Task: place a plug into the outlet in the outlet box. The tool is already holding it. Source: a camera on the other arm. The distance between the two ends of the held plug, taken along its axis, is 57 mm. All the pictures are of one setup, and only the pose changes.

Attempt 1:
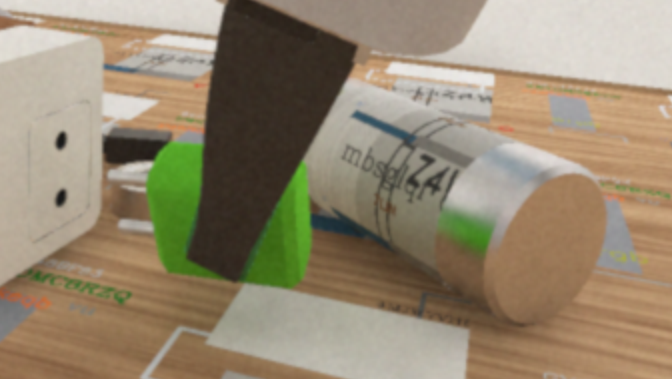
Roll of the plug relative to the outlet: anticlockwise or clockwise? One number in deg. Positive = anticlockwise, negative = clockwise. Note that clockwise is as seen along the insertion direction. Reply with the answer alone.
18
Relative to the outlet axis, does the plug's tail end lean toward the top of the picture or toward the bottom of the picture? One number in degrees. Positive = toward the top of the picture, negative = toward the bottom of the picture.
8
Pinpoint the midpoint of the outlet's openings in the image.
(61, 169)
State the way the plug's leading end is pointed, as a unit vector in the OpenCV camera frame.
[-0.95, -0.05, 0.30]

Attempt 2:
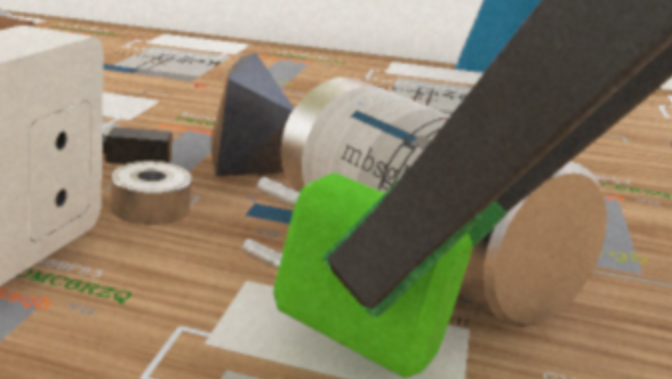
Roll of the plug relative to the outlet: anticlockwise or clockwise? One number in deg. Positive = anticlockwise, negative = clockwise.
-5
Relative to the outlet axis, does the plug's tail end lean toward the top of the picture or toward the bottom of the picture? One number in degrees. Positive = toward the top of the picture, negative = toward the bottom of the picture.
-11
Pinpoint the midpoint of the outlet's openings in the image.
(61, 169)
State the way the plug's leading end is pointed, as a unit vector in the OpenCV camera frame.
[-0.80, -0.31, 0.51]

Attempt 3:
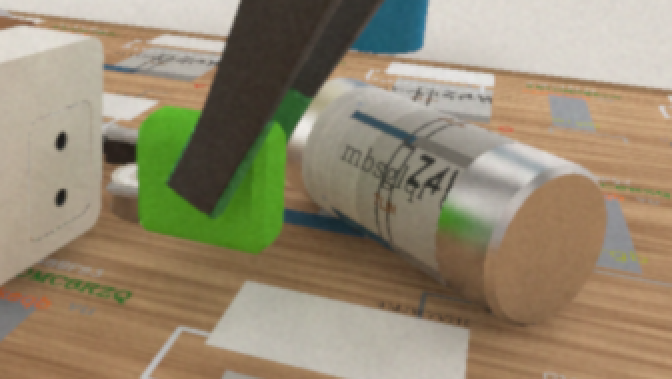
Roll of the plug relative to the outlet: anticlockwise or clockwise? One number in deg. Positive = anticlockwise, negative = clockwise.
-1
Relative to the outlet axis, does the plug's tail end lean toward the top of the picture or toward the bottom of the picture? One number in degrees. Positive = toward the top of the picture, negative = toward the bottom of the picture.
3
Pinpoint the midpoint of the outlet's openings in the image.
(61, 169)
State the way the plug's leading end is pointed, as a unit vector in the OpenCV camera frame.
[-0.91, -0.11, 0.41]

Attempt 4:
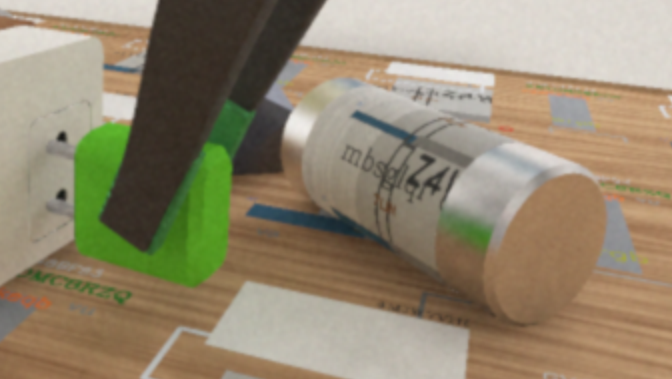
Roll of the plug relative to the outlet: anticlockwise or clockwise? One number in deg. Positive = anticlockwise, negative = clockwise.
0
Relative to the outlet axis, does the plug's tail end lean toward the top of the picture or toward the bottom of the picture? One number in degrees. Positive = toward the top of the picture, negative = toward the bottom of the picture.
0
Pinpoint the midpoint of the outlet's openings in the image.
(61, 169)
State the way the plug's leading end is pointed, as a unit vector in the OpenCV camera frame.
[-0.89, -0.15, 0.43]

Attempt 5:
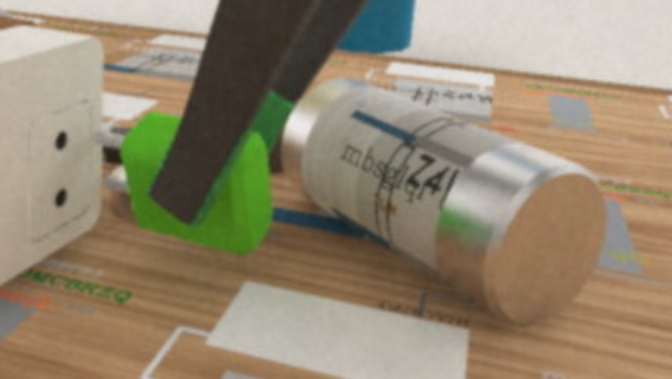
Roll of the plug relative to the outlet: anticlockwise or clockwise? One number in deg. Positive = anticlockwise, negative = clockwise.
21
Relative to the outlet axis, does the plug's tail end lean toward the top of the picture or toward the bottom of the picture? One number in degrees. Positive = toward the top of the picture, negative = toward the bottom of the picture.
0
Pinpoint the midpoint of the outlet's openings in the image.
(61, 169)
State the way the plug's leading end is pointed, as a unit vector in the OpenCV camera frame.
[-0.89, -0.15, 0.43]

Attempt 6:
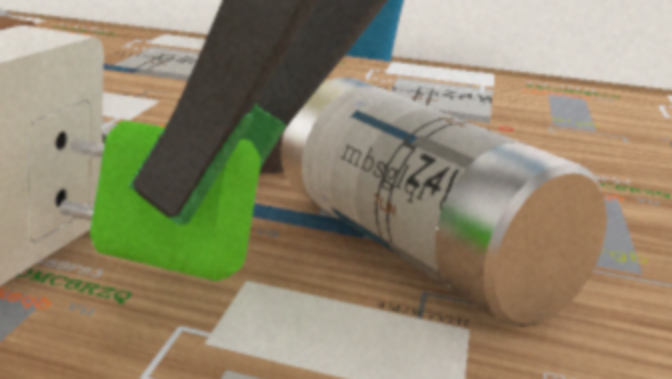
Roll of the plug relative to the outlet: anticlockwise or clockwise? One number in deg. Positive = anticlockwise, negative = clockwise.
-19
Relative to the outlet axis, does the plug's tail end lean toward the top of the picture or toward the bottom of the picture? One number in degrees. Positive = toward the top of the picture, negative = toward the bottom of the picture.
2
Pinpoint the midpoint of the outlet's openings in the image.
(61, 169)
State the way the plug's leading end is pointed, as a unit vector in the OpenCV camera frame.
[-0.91, -0.12, 0.40]

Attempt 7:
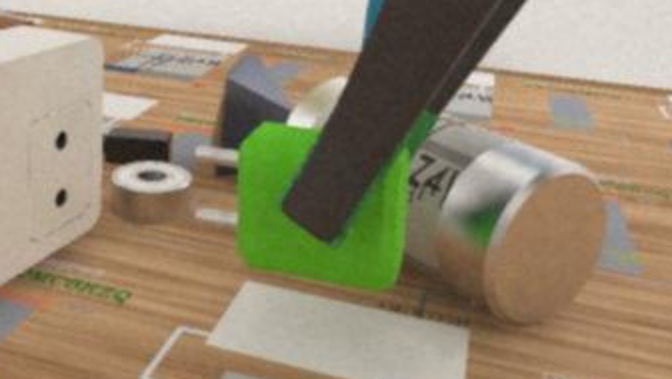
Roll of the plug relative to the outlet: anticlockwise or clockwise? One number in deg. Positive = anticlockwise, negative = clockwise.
3
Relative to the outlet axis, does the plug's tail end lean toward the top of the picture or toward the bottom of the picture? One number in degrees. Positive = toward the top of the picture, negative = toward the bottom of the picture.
4
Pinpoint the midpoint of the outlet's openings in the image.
(61, 169)
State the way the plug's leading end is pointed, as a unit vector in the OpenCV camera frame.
[-0.93, -0.10, 0.36]

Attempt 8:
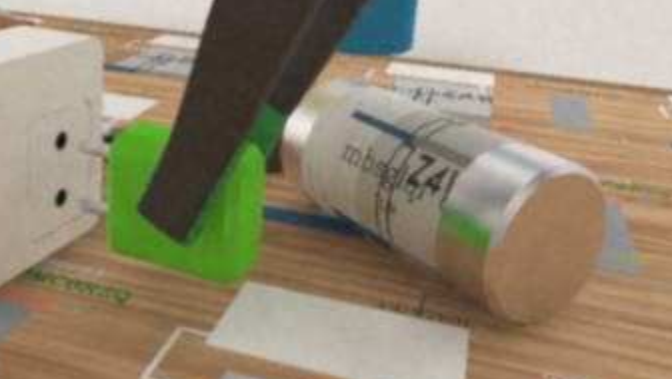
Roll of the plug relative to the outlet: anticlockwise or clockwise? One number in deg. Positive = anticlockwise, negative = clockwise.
0
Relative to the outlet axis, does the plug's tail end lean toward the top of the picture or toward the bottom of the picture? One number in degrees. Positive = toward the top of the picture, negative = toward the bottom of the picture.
0
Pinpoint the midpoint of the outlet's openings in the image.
(61, 169)
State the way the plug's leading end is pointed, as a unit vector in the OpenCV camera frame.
[-0.89, -0.15, 0.43]
